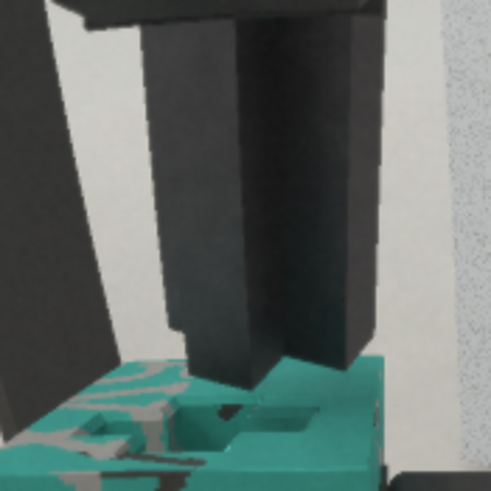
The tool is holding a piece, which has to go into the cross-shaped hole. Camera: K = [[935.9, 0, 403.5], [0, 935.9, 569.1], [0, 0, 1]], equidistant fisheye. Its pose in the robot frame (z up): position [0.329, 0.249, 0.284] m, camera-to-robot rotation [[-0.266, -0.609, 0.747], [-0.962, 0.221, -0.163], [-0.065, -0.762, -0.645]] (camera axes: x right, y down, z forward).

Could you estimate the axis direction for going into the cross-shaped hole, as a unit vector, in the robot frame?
[-0.27, 0.14, -0.95]

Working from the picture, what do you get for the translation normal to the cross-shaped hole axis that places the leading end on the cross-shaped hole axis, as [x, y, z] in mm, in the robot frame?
[-4.2, 6.5, 2.2]

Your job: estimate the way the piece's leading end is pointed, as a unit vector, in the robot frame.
[0.13, 0.08, -0.99]

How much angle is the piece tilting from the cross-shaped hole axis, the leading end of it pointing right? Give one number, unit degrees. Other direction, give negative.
2

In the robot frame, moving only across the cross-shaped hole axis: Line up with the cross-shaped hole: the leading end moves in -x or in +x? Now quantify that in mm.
-x, 4.2 mm

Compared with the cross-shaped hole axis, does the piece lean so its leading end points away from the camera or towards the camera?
away

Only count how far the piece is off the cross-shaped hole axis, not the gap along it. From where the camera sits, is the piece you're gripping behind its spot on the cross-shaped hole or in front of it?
Behind

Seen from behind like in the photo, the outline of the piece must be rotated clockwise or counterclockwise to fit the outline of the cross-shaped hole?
counterclockwise

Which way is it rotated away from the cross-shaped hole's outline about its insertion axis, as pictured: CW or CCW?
CW

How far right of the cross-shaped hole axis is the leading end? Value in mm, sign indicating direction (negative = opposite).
6.3

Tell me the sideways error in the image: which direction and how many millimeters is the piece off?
Right, 6.3 mm
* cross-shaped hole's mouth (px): (197, 420)
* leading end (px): (270, 336)
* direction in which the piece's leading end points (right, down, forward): [-0.04, 0.69, 0.72]
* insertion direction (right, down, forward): [0.00, 0.92, 0.39]
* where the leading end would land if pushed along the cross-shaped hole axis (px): (272, 402)
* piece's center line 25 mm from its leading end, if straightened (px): (264, 39)
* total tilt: 23°
